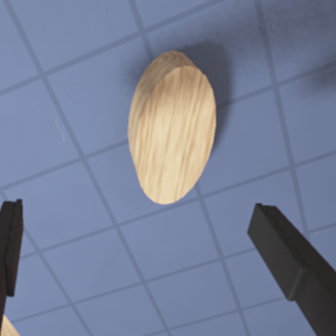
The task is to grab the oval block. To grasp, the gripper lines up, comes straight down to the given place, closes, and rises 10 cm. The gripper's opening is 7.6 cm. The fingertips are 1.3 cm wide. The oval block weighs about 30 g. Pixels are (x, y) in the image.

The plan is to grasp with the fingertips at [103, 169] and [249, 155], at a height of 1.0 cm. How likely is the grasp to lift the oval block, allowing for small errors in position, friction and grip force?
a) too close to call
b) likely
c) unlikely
b
